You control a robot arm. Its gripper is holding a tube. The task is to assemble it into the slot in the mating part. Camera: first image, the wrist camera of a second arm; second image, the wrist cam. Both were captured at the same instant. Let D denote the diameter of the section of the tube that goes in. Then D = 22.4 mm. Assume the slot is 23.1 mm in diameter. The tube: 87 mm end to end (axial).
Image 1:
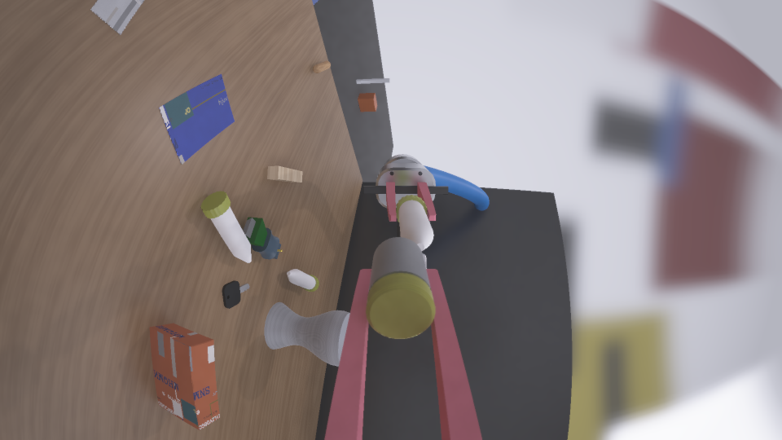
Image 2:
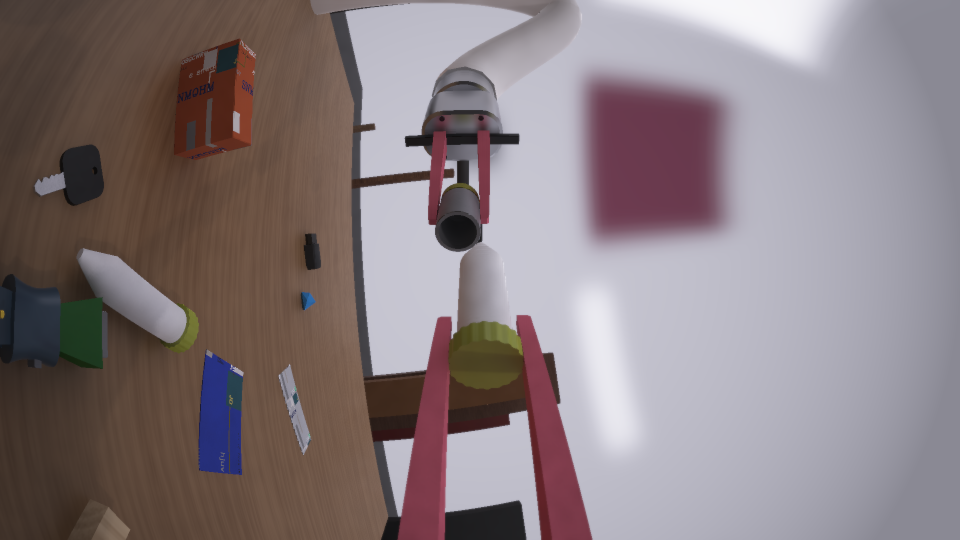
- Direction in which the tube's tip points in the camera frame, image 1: [0.00, 0.29, -0.96]
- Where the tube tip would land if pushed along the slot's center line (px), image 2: [480, 233]
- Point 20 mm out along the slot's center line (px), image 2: [456, 249]
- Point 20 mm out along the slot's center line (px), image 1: [397, 246]
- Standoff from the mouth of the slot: 16.0 mm

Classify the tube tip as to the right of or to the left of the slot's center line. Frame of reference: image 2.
Right

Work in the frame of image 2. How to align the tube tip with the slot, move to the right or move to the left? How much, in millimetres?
Left, 13.5 mm

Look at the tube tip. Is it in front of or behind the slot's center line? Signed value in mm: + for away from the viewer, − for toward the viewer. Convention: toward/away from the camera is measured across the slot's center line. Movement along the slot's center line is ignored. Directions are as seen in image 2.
0.4
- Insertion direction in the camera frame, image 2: [-0.02, -0.54, 0.84]
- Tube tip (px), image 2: [480, 246]
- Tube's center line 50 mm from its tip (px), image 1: [413, 222]
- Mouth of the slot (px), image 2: [457, 232]
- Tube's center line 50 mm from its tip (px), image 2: [483, 302]
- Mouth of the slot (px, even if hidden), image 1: [398, 260]
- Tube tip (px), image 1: [419, 247]
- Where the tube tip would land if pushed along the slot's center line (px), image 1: [422, 258]
